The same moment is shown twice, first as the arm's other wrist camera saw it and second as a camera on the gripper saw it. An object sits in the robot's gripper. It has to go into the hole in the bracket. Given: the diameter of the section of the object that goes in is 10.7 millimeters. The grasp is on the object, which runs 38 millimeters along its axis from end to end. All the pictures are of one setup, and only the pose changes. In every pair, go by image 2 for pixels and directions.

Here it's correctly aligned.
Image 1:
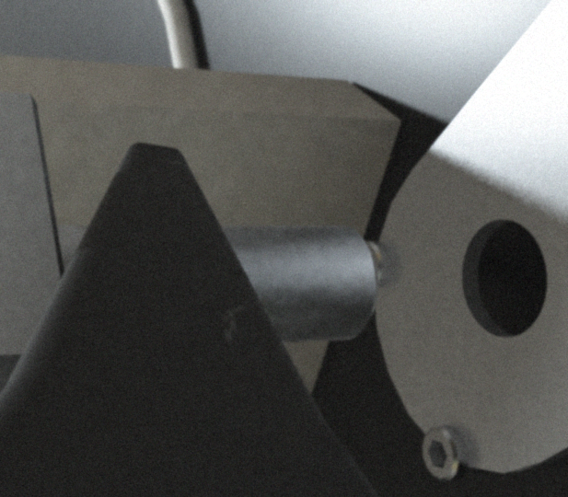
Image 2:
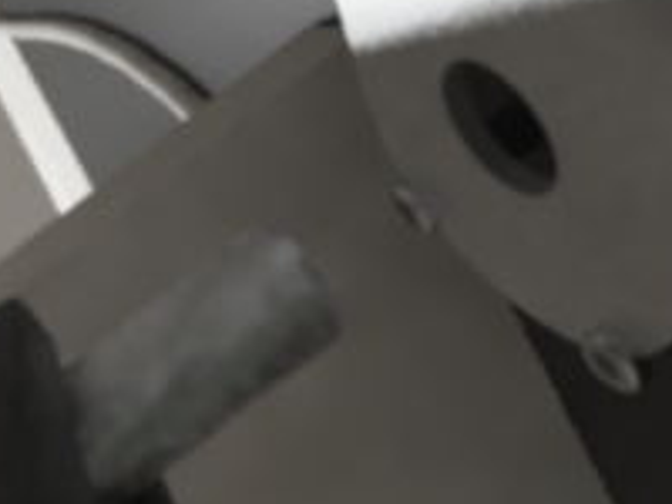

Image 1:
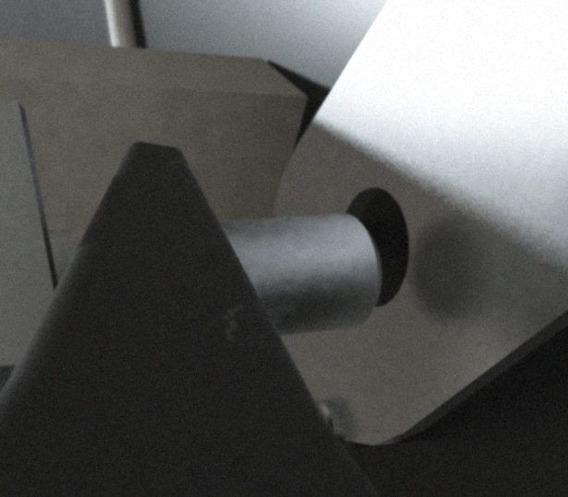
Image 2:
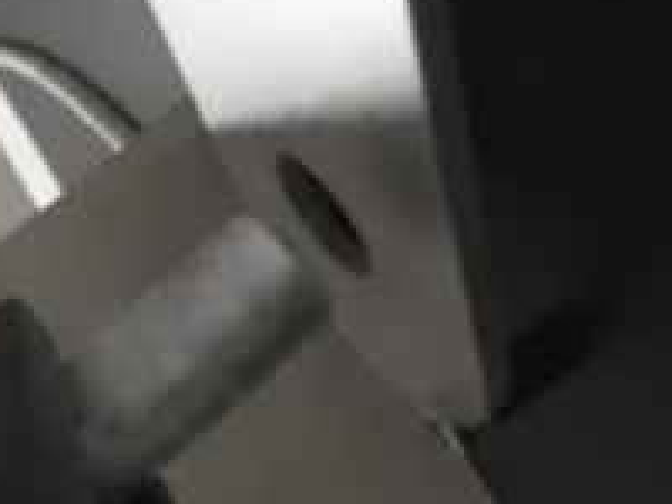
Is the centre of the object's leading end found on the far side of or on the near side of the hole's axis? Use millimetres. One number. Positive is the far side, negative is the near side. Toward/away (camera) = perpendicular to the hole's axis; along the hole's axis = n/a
-4
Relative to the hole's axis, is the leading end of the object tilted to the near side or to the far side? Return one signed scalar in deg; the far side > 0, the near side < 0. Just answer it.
-1
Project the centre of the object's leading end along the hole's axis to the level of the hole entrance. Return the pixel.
x=347, y=223
